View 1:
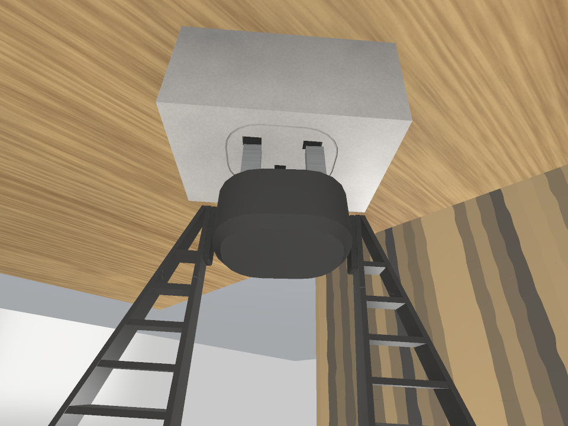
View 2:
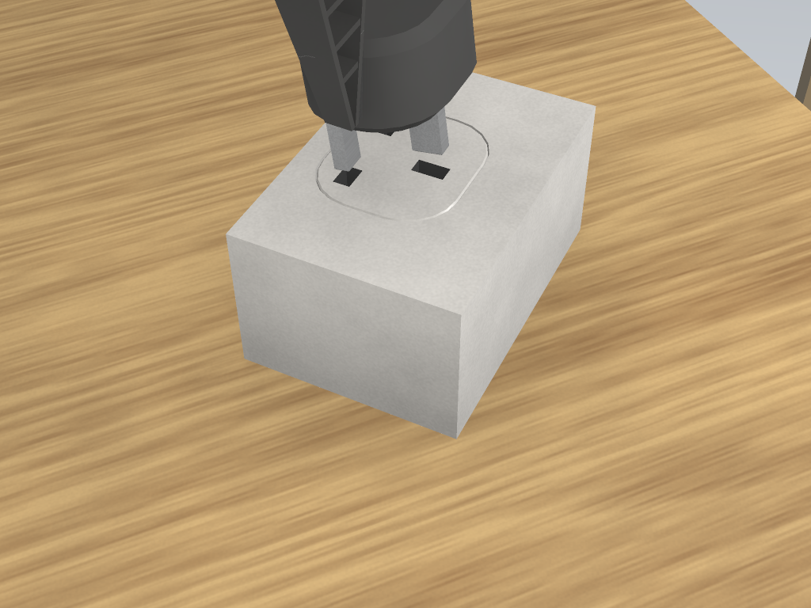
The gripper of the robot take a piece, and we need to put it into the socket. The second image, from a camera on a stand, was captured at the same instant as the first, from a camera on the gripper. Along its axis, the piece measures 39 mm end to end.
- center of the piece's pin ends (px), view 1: (282, 167)
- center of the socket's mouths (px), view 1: (280, 160)
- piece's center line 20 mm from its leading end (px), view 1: (282, 208)
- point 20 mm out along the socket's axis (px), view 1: (278, 203)
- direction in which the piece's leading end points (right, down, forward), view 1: [0.01, -0.77, 0.63]
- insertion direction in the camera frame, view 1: [0.04, -0.85, 0.52]
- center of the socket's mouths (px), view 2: (403, 161)
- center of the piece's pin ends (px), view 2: (402, 145)
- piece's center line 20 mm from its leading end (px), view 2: (392, 73)
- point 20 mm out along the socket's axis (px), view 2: (402, 93)
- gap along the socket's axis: 4.1 mm
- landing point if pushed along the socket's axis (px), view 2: (403, 158)
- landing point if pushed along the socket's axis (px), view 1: (283, 159)
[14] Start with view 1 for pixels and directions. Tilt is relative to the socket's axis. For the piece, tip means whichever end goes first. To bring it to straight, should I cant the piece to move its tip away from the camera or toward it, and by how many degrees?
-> Tip toward the camera, 8°
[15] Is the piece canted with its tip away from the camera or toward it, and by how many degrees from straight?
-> Tip away from the camera, 8°
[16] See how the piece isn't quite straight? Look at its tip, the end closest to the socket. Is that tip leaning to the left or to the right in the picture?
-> Left
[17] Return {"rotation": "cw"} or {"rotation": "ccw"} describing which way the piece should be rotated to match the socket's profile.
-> {"rotation": "cw"}
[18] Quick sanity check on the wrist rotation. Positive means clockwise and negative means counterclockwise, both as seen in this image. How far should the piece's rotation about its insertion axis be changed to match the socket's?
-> 2°
